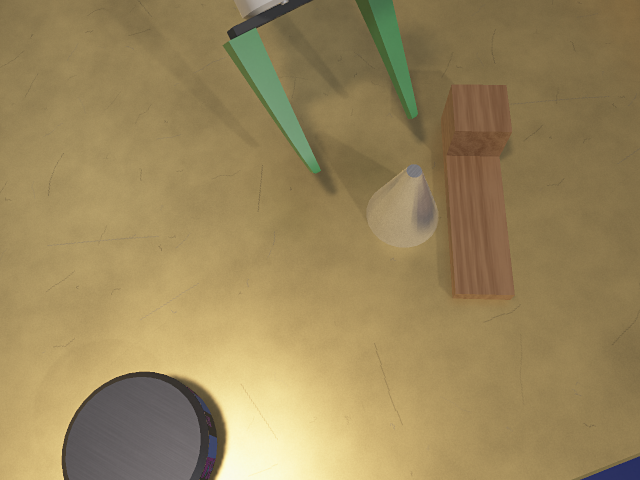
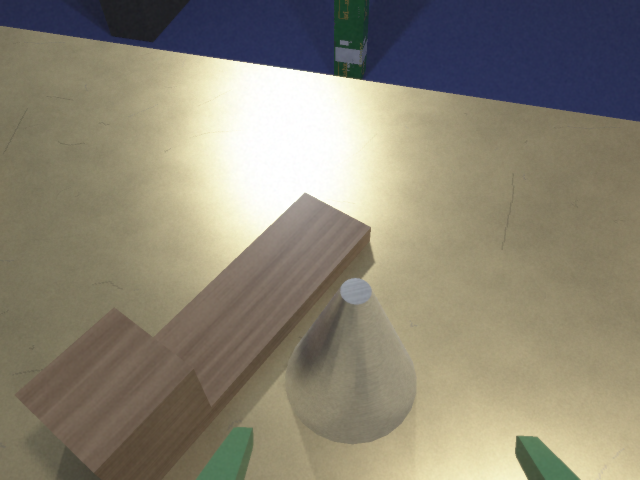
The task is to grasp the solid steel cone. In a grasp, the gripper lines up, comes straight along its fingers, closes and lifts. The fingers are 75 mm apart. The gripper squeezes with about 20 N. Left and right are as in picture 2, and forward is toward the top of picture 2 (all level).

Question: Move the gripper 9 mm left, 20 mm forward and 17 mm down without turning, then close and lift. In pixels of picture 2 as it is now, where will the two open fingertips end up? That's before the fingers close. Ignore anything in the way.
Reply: (238, 394) and (462, 400)

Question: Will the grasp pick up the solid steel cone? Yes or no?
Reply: No

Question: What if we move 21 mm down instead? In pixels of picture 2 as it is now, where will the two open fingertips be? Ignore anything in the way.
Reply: (260, 458) and (497, 466)

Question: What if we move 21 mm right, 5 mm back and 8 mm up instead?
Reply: (325, 444) and (606, 453)

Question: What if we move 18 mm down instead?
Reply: (260, 455) and (499, 463)

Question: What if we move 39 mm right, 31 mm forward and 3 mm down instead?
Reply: (379, 342) and (611, 348)
